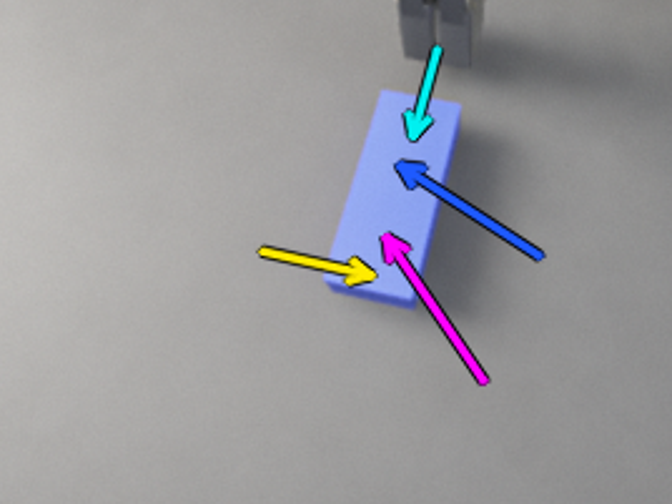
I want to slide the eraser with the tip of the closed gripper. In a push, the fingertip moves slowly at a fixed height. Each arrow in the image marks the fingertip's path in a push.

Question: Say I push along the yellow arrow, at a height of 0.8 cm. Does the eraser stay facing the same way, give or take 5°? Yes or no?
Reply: No
